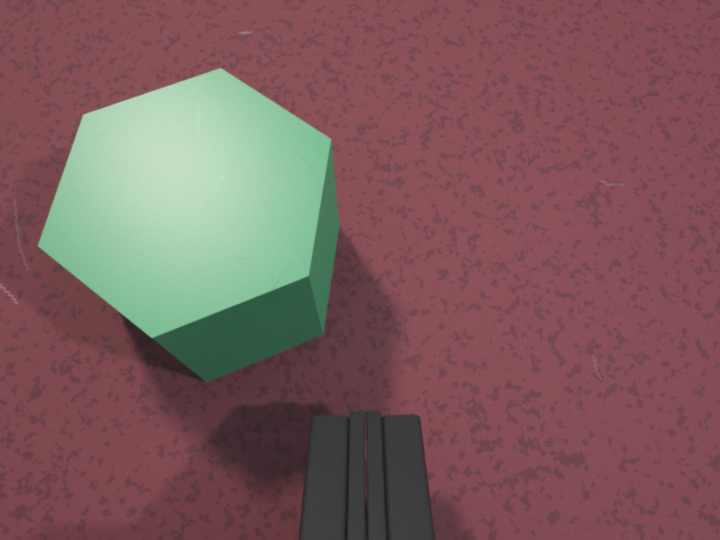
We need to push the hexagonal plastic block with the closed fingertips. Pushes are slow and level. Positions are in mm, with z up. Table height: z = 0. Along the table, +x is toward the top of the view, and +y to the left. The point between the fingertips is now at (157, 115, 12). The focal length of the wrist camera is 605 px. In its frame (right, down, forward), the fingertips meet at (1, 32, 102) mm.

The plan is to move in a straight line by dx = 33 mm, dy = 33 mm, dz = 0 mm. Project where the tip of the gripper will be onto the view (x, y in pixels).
(191, 274)

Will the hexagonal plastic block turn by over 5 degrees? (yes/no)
yes
